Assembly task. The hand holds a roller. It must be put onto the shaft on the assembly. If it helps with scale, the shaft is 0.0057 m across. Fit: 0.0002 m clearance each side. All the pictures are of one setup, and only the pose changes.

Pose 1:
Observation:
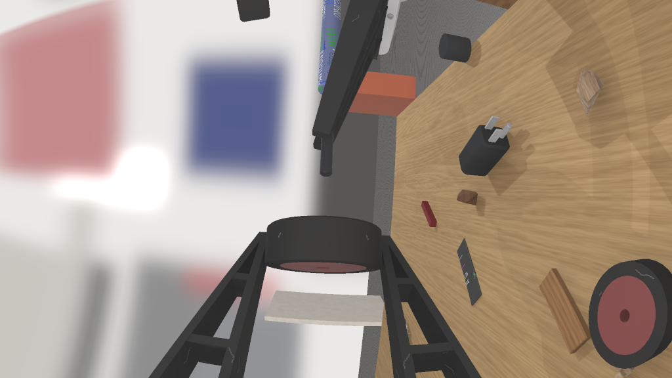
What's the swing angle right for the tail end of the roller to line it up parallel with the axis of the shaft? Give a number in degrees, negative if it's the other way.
0
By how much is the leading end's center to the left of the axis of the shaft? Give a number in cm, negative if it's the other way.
0.00
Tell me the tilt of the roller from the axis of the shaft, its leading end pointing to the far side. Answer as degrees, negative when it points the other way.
0
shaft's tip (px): (326, 174)
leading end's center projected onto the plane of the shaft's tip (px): (326, 174)

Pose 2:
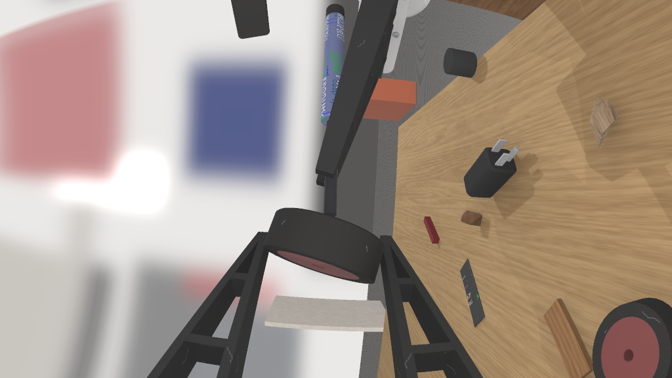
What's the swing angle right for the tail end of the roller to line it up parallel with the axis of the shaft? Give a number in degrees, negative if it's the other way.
16
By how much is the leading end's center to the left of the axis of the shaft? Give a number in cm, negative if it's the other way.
0.00
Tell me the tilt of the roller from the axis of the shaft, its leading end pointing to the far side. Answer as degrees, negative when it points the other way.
0
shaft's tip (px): (330, 215)
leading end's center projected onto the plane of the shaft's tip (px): (330, 215)
